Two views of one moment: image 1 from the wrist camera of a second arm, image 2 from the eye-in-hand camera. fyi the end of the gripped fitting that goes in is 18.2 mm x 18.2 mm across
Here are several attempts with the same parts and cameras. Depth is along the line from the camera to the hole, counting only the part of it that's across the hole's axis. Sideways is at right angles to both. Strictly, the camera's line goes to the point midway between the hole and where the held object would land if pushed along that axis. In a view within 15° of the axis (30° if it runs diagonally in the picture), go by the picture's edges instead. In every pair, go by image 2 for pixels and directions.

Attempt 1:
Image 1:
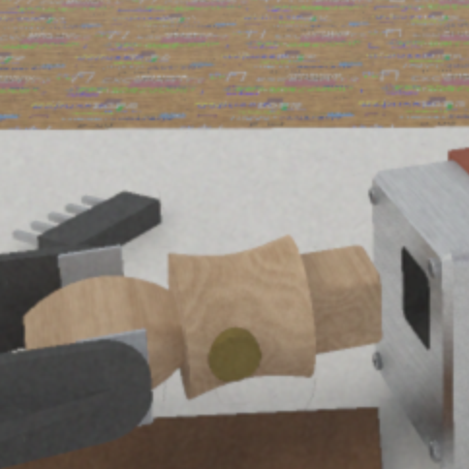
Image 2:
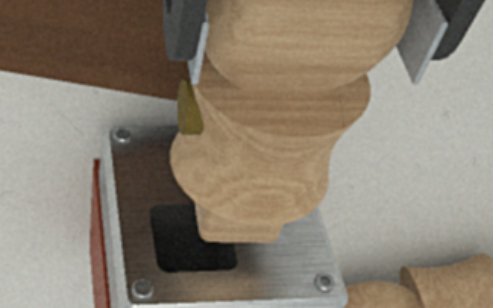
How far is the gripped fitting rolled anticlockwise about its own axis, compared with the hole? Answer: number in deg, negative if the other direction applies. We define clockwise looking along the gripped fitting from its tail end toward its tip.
-2

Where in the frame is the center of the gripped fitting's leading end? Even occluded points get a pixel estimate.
(233, 210)

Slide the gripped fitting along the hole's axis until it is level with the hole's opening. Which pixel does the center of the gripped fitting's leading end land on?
(227, 229)

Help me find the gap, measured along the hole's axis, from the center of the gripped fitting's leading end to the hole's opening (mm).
8 mm

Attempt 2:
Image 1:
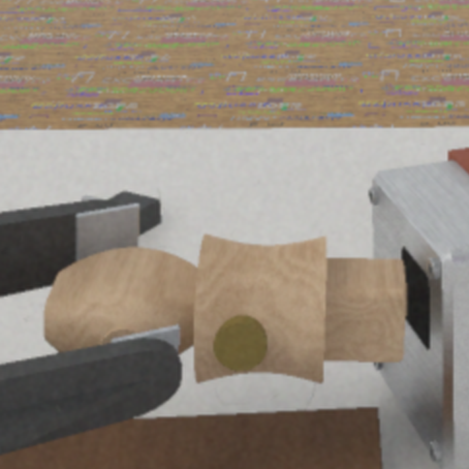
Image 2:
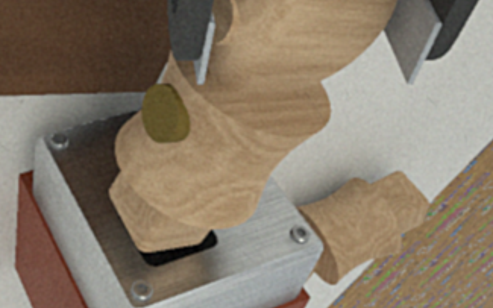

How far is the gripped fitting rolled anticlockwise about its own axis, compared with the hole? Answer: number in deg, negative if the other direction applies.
0

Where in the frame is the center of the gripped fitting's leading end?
(153, 217)

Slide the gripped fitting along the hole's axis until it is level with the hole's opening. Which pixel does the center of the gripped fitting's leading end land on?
(150, 228)

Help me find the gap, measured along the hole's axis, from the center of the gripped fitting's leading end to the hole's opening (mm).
4 mm

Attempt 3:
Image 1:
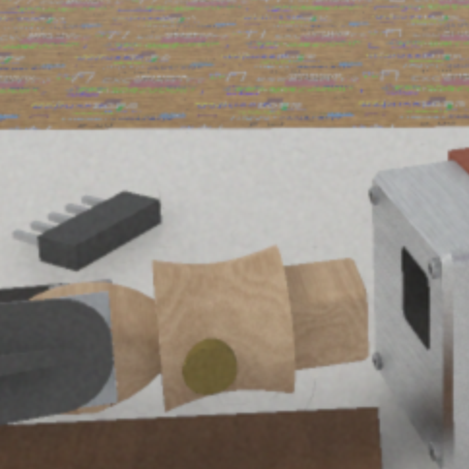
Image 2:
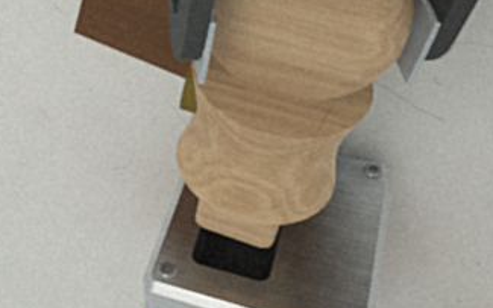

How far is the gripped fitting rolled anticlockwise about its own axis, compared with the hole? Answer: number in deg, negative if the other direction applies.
-1

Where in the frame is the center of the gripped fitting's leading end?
(240, 208)

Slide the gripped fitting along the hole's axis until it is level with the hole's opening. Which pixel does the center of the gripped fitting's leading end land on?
(237, 240)

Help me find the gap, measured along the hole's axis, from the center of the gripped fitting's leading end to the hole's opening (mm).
13 mm

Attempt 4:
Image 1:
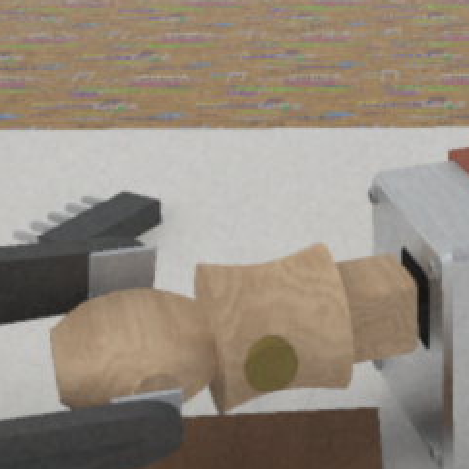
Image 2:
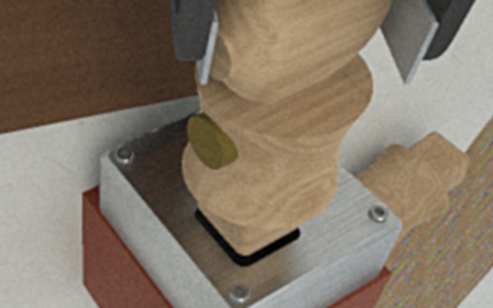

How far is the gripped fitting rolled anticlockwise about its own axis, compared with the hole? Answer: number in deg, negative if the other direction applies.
0

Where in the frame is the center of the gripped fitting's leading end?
(247, 214)

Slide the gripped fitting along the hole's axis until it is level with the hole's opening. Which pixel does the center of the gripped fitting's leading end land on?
(245, 221)

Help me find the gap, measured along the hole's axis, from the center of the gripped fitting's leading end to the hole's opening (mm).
3 mm

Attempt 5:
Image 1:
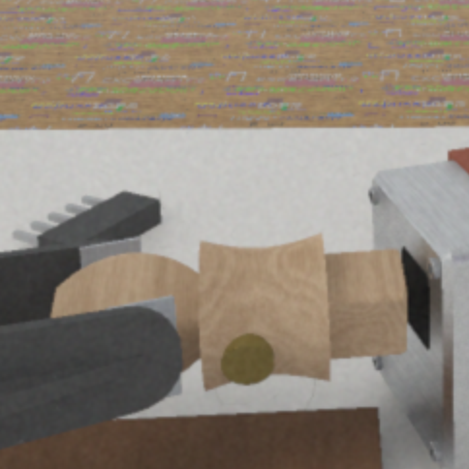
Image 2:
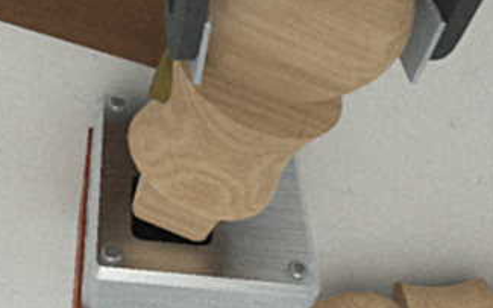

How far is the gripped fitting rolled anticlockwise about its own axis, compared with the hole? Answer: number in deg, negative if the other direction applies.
-12

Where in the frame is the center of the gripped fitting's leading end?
(172, 200)

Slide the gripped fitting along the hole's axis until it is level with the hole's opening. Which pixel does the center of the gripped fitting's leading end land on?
(170, 208)

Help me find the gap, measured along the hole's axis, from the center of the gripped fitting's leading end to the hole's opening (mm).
3 mm
